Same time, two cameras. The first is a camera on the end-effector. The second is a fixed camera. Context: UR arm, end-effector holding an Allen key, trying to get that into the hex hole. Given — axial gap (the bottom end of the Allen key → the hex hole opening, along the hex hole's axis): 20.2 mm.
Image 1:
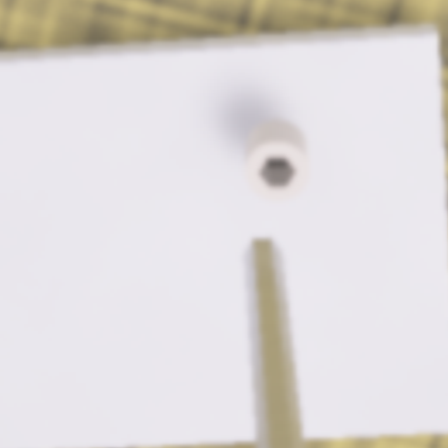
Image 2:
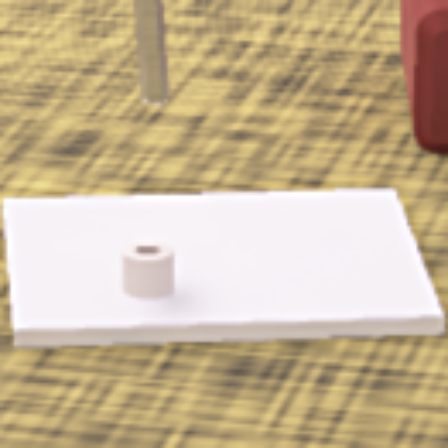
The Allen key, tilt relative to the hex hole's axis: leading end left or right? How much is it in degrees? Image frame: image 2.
3 degrees right
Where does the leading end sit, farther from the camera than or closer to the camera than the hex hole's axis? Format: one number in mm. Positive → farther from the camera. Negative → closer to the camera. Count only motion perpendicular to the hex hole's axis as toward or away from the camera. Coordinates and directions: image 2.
-2.7
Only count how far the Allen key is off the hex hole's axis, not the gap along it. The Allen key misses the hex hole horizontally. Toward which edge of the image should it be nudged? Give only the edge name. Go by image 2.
left
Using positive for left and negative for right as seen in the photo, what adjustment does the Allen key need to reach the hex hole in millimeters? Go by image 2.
+1.3 mm
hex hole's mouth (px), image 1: (277, 172)
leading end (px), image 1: (262, 252)
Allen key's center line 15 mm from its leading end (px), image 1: (271, 341)
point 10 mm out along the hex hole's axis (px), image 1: (277, 221)
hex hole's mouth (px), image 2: (147, 250)
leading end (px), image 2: (155, 100)
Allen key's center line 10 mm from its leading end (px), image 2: (149, 20)
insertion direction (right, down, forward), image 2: [-0.02, 0.87, 0.50]
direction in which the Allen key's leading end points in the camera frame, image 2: [0.02, 0.84, 0.54]
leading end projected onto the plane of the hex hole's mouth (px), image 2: (158, 258)
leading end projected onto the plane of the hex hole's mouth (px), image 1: (263, 147)
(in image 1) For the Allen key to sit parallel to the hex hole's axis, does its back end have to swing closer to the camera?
no
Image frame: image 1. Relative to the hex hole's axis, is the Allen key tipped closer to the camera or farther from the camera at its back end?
closer
